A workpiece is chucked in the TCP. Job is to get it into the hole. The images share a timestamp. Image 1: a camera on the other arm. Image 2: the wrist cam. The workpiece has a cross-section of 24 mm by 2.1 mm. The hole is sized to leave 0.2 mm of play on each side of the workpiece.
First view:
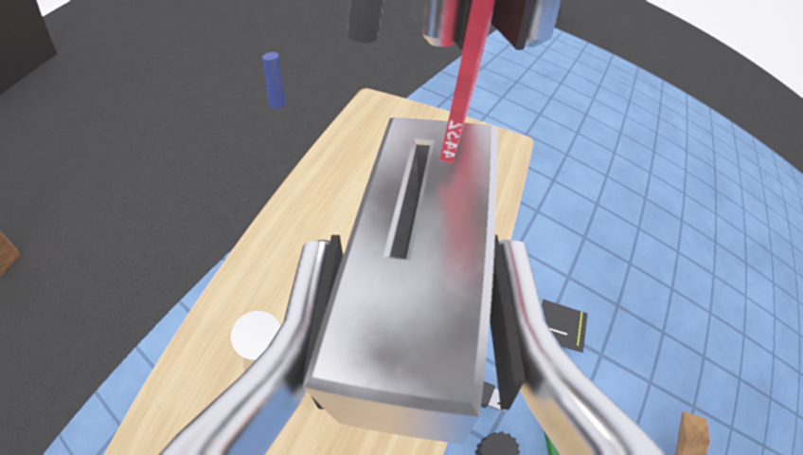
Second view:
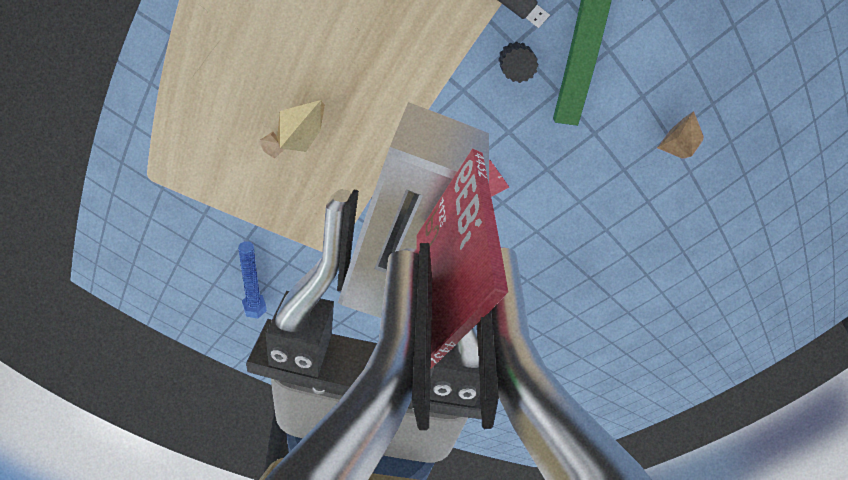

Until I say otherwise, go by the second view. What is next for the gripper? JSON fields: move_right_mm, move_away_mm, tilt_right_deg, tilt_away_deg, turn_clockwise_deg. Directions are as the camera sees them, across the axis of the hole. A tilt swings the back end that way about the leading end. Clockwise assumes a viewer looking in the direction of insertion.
{"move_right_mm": -8.6, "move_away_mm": 15.2, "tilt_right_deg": -8, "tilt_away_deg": -2, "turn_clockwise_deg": -6}
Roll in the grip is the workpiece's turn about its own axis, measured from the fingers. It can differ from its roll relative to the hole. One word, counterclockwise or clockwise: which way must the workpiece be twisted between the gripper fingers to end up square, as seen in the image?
counterclockwise
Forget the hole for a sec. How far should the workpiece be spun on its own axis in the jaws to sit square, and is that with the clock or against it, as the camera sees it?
29 degrees against the clock
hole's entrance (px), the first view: [412, 191]
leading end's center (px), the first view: [459, 119]
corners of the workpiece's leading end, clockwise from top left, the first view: [464, 84], [474, 87], [452, 164], [439, 160]
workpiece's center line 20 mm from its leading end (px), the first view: [482, 17]
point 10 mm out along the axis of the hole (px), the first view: [409, 140]
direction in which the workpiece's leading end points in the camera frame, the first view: [-0.09, 0.59, 0.80]
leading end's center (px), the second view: [447, 196]
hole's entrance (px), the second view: [396, 235]
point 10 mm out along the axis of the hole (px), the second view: [387, 267]
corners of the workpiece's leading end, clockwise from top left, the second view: [472, 147], [482, 152], [425, 237], [416, 234]
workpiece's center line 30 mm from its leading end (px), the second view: [455, 326]
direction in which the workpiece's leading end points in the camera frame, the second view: [0.00, -0.71, 0.71]
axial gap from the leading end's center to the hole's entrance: 2.5 mm
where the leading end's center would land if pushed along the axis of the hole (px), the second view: [448, 189]
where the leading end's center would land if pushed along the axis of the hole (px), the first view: [458, 130]
